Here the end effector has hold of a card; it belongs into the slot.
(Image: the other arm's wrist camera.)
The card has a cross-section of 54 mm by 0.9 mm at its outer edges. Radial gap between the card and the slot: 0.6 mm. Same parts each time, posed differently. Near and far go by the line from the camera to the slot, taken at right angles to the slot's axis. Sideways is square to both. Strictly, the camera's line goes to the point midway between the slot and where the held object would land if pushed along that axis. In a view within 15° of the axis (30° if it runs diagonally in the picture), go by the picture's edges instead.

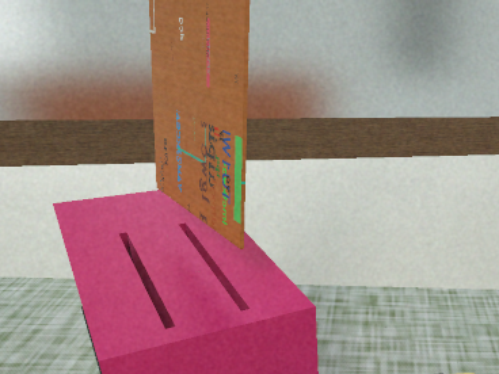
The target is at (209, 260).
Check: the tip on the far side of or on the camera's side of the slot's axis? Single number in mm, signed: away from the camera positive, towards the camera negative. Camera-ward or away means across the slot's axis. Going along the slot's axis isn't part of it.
3.4

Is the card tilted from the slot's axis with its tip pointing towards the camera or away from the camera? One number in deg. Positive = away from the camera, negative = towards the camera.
-5

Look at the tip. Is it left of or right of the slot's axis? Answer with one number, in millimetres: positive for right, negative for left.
-1.8
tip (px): (194, 214)

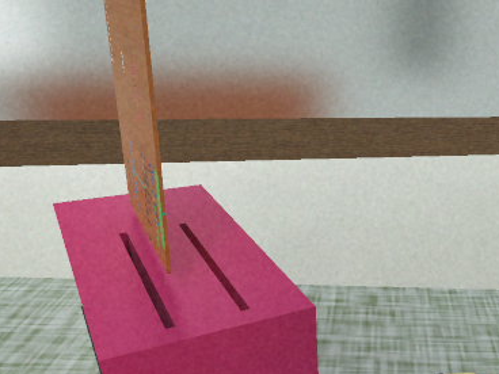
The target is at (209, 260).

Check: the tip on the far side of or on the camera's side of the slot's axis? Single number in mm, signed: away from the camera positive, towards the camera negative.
16.0

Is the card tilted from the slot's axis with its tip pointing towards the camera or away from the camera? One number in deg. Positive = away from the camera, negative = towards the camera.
-2

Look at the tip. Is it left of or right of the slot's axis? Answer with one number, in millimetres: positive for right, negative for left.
-13.6
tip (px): (147, 233)
